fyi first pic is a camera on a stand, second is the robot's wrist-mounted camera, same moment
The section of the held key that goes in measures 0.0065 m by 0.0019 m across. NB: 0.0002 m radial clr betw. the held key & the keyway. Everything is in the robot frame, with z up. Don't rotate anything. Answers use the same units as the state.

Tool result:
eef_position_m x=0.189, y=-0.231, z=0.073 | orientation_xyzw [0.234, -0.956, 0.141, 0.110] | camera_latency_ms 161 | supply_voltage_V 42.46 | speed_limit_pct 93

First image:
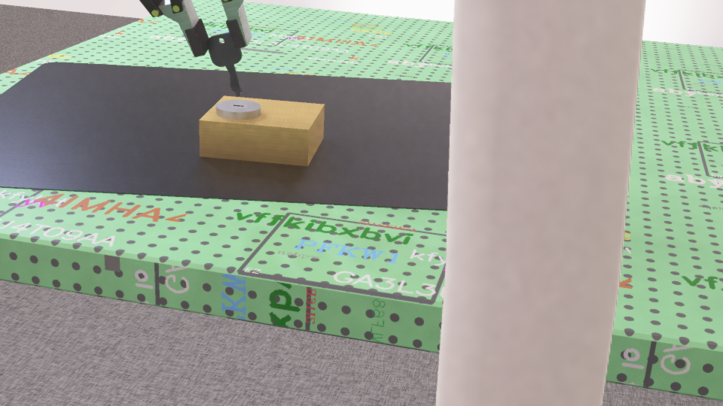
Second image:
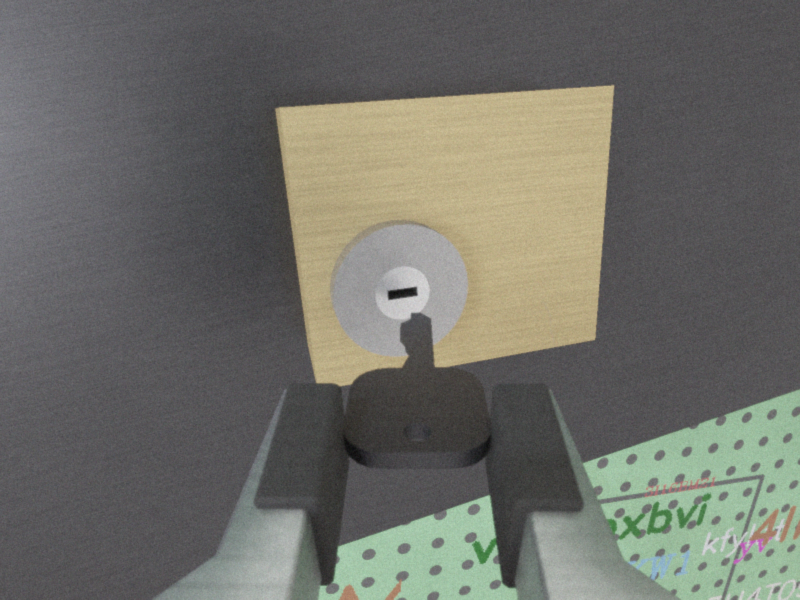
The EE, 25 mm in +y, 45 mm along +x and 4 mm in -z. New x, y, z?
x=0.234, y=-0.206, z=0.069
